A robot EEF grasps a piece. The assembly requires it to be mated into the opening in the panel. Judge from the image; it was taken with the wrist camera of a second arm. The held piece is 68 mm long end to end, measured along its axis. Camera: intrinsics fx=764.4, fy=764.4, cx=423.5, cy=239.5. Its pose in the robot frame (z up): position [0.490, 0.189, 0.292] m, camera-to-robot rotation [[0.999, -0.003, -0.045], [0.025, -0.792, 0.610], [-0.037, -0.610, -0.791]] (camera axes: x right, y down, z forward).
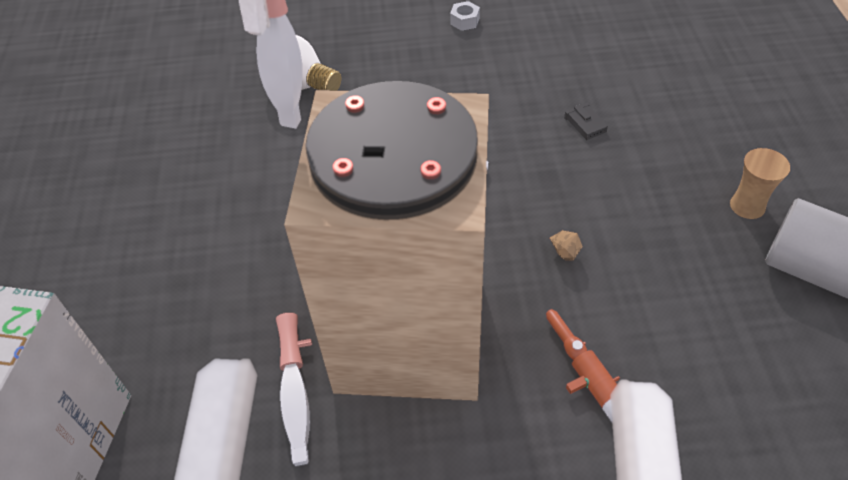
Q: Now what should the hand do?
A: Swing the piece's back end 3 degrees to the left, pivoting on its tip. Twist it 11 degrees anticlockwise, as seen from its back end. Shift the piece 24.0 mm to the right and 18.4 mm toward the viewer. Then guide it straight in.
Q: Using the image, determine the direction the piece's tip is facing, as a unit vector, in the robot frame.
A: [-0.05, -0.01, -1.00]
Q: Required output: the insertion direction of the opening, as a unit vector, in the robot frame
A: [0.00, 0.00, -1.00]
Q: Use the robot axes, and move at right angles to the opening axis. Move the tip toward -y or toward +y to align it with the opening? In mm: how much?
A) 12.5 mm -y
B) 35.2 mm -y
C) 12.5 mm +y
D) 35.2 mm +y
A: A
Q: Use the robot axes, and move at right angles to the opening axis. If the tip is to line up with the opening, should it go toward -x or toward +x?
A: +x
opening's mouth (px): [373, 151]
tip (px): [290, 123]
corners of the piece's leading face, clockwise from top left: [285, 119], [299, 122], [296, 128], [282, 125]
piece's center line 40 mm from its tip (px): [272, 19]
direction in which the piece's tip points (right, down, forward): [-0.01, 0.62, 0.79]
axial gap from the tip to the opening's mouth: 0.2 mm
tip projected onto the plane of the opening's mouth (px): [291, 124]
